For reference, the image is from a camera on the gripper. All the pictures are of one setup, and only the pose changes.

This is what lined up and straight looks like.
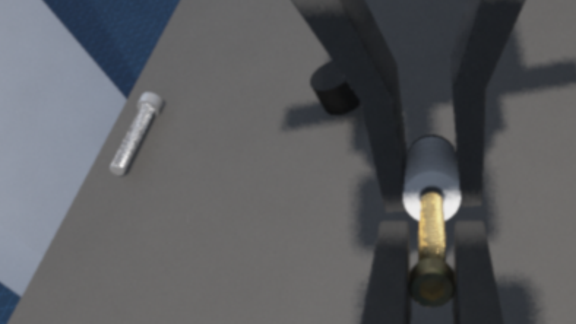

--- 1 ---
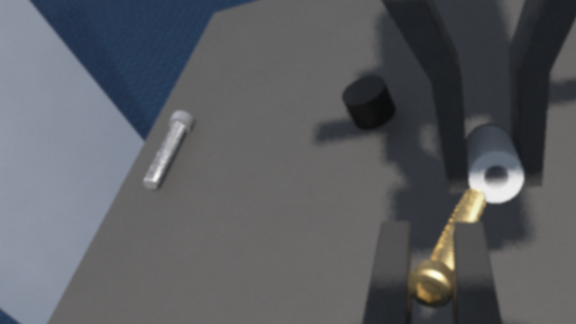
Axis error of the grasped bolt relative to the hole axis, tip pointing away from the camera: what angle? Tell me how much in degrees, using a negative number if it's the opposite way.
-3.2
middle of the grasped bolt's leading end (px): [475, 198]
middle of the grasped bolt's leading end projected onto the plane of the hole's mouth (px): [471, 178]
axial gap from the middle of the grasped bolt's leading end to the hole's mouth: 1.20 cm

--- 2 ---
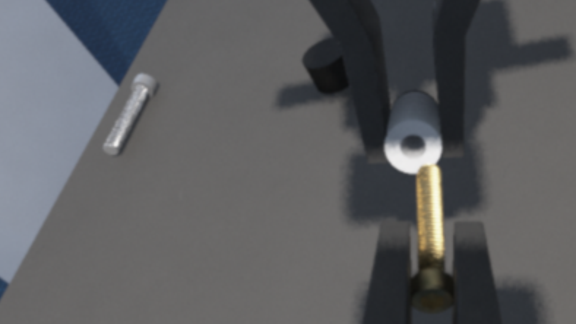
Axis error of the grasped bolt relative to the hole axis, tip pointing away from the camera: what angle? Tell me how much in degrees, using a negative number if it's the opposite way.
-17.7
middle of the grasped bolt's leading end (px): [429, 171]
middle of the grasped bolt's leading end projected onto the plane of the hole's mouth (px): [429, 154]
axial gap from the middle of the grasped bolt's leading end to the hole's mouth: 0.99 cm

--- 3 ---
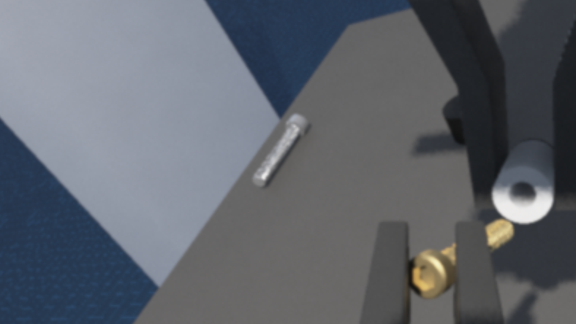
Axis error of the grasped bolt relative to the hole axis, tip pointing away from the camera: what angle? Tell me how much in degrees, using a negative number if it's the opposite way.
1.6
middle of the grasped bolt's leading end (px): [502, 230]
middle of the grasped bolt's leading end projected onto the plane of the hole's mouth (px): [503, 228]
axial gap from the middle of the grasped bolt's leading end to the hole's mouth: 0.12 cm

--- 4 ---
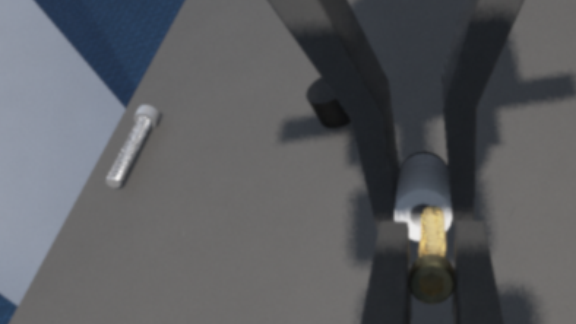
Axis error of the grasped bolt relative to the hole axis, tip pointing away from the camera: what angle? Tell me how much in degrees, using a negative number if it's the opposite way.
6.0
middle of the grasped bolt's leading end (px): [433, 216]
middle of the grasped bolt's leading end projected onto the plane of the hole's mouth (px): [433, 215]
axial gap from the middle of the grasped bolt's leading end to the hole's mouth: 0.04 cm

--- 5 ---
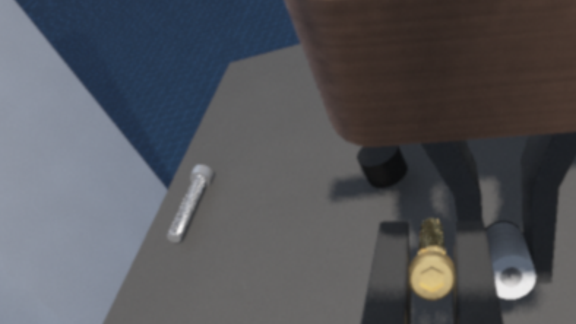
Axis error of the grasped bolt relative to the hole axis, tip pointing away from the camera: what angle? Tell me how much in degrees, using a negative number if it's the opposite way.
8.4
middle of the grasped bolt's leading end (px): [431, 228]
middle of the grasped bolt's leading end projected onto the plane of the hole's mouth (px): [431, 197]
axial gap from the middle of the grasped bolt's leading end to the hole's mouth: 1.94 cm

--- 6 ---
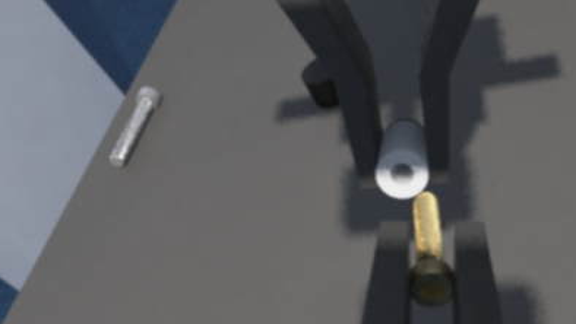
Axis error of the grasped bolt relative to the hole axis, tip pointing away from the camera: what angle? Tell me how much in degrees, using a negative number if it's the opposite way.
-0.2
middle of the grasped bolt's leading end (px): [425, 202]
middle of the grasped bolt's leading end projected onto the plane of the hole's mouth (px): [426, 170]
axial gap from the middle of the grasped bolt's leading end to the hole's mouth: 1.75 cm

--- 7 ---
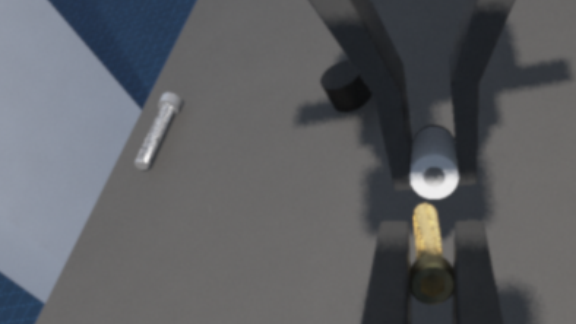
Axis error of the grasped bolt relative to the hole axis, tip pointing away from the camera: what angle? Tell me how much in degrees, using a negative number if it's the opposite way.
5.7
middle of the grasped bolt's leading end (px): [425, 213]
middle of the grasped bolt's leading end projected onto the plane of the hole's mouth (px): [426, 163]
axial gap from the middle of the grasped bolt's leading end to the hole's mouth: 2.86 cm
